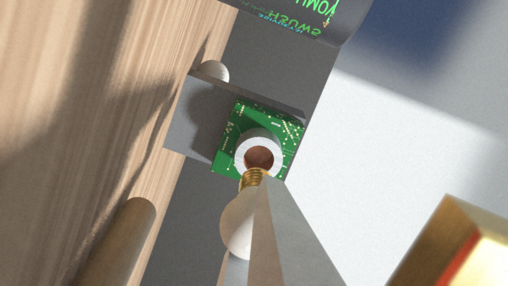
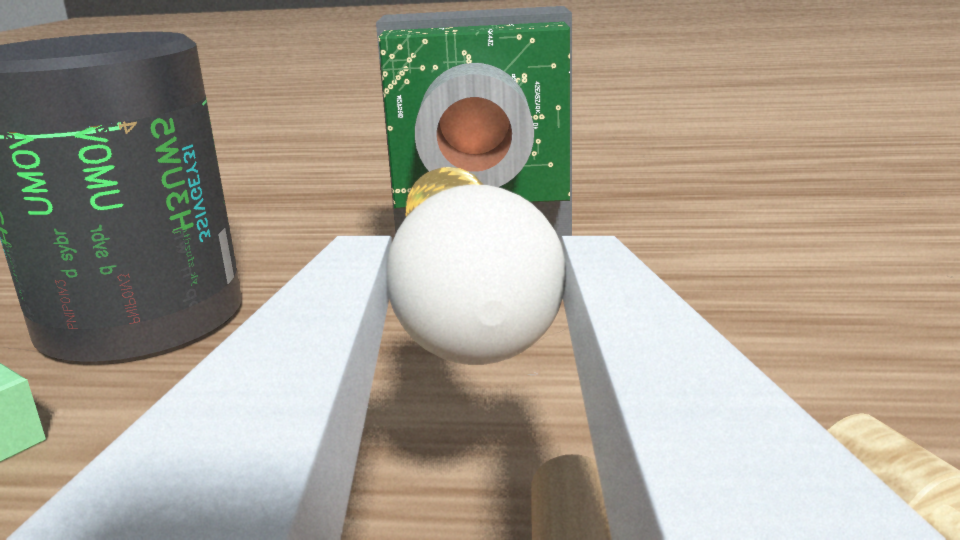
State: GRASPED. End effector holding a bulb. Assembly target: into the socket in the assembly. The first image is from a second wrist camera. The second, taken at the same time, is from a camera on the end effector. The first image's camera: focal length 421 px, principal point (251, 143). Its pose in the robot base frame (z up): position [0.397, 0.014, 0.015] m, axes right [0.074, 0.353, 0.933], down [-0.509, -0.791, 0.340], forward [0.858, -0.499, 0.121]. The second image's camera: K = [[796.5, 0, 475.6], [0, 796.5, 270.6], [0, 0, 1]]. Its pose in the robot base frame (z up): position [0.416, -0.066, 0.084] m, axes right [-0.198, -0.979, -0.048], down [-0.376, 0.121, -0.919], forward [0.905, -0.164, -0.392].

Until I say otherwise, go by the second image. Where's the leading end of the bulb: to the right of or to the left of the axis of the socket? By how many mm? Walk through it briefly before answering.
Leading end at (446, 206), socket at (474, 134)
Gap along the axis ≈ 35.9 mm
Pushed straight in, it lands at (452, 150)
Its miss has a component of 21.7 px left
Scale that way ≈ 4.89 px/mm
Offset = 21.7 / 4.89 = 4.4 mm
=> 4.4 mm left
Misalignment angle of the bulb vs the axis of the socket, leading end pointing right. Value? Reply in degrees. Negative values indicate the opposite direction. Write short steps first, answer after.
Leading end at (446, 206)
30 mm back along its center line: (477, 277)
If it were straight, that would be at (439, 280)
The difference has a component of 38.3 px right
At about 7.74 px/mm, that's 38.3 / 7.74 = 4.9 mm
Its back end leans asin(4.9 / 30) = 9° that way, so its leading end points left
=> -9
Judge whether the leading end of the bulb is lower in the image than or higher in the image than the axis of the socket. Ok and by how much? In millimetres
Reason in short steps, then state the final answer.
Leading end at (446, 206), socket at (474, 134)
Gap along the axis ≈ 35.9 mm
Pushed straight in, it lands at (452, 150)
Its miss has a component of 15.7 px toward the bottom of the picture
Scale that way ≈ 4.81 px/mm
Offset = 15.7 / 4.81 = 3.3 mm
=> 3.3 mm lower
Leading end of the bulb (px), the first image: (256, 180)
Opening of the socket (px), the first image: (258, 159)
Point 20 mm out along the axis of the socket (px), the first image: (259, 176)
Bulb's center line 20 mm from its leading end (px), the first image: (254, 210)
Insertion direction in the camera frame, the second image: [0.00, -0.39, 0.92]
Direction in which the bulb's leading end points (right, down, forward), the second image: [-0.16, -0.38, 0.91]
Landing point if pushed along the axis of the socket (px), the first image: (256, 149)
